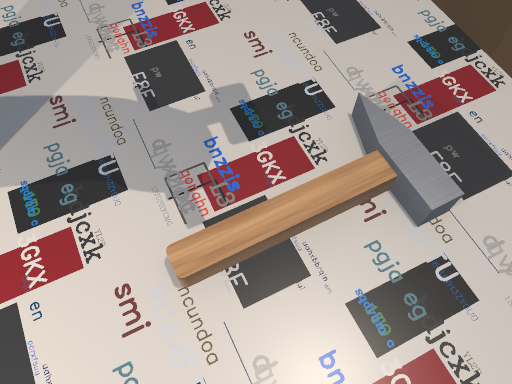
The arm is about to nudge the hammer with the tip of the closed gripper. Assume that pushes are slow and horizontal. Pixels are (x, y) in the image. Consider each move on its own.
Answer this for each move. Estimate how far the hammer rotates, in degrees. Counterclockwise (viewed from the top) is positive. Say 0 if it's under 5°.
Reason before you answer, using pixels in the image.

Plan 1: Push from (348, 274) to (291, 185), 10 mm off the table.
Center of mass: (392, 168)
Looking along the push, its line passes 76 mm left of the center of mass.
Pushing on the left turns it clockwise.
Answer: -30

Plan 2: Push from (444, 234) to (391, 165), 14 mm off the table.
Center of mass: (392, 168)
The line of the push goes through the center of mass.
That leaves almost no lever to turn it.
Answer: 0

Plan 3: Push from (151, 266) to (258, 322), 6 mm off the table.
Center of mass: (392, 168)
Looking along the push, its line passes 150 mm right of the center of mass.
Pushing on the right turns it counterclockwise.
Answer: 20

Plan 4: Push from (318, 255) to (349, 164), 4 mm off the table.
Center of mass: (392, 168)
Looking along the push, its line passes 32 mm left of the center of mass.
Pushing on the left turns it clockwise.
Answer: -53

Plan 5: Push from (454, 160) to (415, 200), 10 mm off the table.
Center of mass: (392, 168)
Looking along the push, its line passes 28 mm left of the center of mass.
Pushing on the left turns it clockwise.
Answer: -24
